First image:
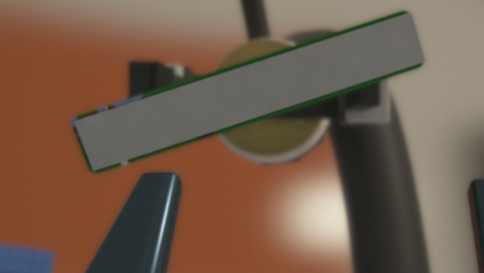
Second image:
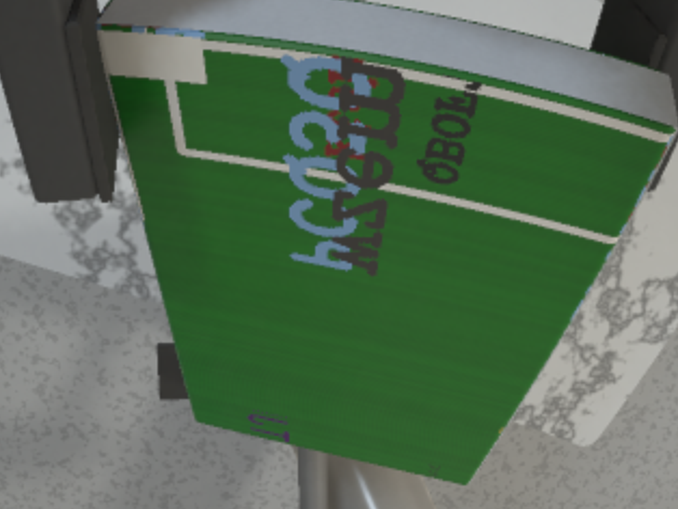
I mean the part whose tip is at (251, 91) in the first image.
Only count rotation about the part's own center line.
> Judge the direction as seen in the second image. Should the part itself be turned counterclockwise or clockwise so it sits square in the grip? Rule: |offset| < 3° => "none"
counterclockwise

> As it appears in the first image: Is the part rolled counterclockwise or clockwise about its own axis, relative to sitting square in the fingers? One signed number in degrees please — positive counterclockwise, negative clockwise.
19.0

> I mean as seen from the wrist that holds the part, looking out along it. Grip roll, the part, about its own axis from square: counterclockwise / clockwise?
clockwise
